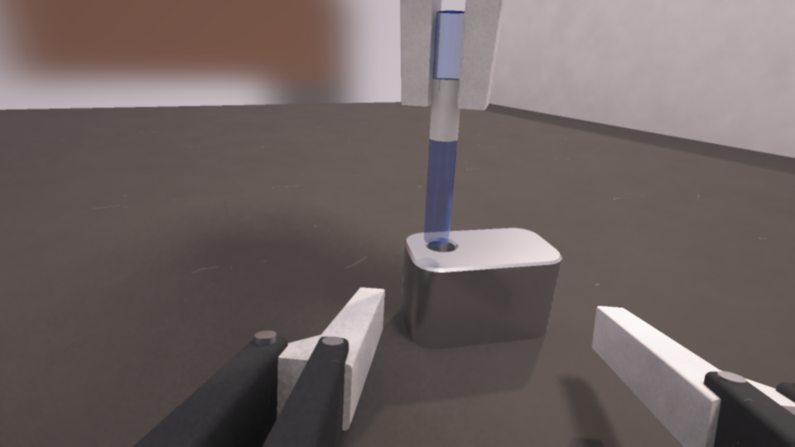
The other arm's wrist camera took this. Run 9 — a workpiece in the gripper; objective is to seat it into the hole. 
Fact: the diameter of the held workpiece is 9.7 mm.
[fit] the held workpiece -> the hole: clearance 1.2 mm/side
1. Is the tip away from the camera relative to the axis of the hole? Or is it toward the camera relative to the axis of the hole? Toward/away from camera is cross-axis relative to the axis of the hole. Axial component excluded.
Toward

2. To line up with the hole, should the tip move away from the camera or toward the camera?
Away

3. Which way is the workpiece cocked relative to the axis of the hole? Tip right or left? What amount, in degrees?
0°

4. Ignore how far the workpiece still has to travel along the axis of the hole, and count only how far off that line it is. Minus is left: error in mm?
-2.2 mm

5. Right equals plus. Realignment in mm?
2.2 mm

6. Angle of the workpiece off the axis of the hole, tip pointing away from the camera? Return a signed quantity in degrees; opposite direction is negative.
0

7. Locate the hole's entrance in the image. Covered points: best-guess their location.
[441, 244]

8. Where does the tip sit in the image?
[436, 240]

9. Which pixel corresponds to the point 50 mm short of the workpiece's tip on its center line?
[445, 108]

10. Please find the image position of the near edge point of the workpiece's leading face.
[435, 245]

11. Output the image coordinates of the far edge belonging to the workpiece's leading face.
[436, 236]

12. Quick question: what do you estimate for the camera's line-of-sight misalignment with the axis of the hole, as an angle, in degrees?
65°

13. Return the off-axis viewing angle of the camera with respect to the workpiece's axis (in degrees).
65°

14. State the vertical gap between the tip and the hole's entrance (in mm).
7.0 mm

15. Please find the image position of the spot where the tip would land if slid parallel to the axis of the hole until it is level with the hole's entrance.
[434, 256]

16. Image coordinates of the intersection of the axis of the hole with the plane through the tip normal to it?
[442, 229]

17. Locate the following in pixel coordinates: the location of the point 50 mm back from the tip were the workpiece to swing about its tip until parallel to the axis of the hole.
[445, 108]
